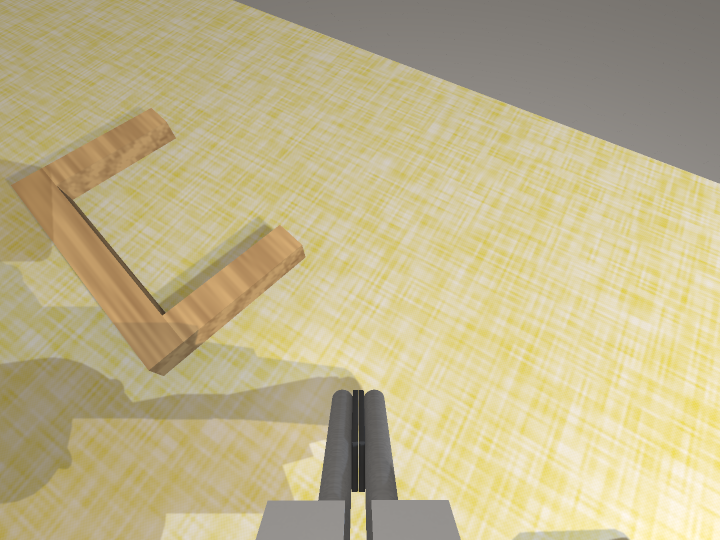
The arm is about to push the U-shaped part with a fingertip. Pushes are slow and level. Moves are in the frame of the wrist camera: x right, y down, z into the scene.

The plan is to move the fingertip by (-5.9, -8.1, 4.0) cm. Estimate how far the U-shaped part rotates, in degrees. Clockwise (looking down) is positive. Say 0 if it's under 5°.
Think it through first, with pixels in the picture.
The push goes from (358, 409) to (238, 213).
In the picture, it goes mostly up.
The center of mass is at (134, 235).
The push's line passes right of the center of mass.
Pushing up, right of the center of mass, turns it counterclockwise.
Answer: -21

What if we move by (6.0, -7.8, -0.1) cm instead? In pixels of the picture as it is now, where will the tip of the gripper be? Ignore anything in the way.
(518, 203)

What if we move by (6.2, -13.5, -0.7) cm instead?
(530, 40)

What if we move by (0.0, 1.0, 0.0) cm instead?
(358, 436)

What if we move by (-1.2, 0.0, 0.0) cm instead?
(326, 409)

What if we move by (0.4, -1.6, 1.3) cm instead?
(369, 359)
